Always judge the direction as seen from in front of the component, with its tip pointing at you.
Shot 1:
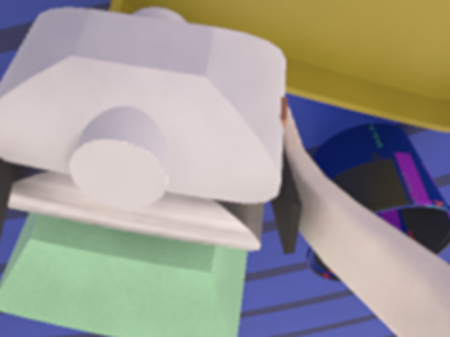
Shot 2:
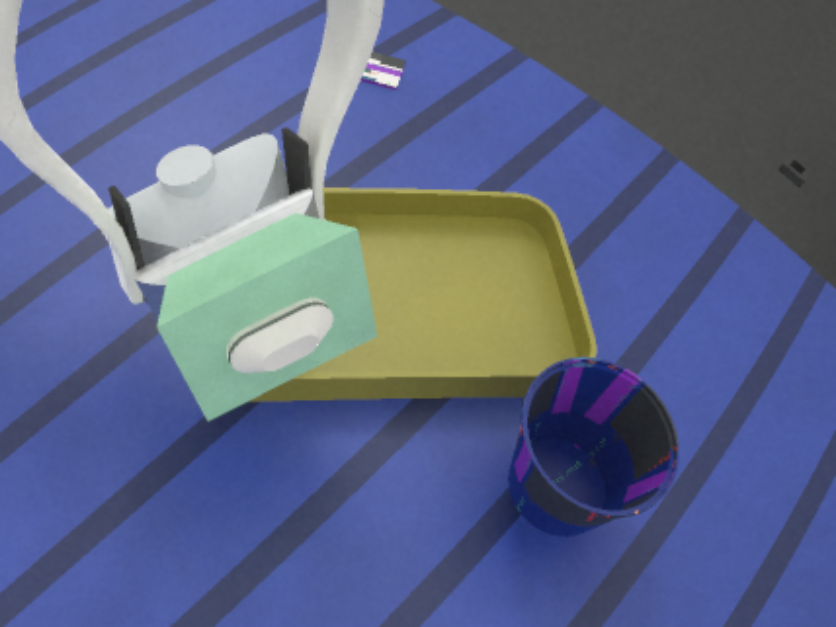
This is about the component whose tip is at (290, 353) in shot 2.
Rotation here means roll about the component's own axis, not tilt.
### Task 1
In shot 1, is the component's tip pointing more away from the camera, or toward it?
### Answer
away
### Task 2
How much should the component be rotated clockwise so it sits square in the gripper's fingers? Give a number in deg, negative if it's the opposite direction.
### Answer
12
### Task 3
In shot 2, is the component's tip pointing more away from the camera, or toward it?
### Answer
toward
